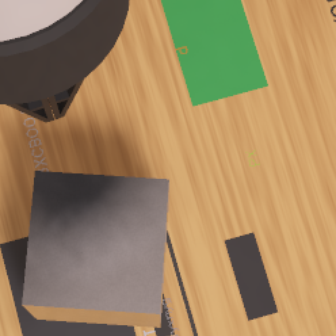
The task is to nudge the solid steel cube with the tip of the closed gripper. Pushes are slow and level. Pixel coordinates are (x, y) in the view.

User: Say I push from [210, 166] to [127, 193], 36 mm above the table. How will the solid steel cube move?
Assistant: It slides, and turns counterclockwise by about 15° (seen from above).
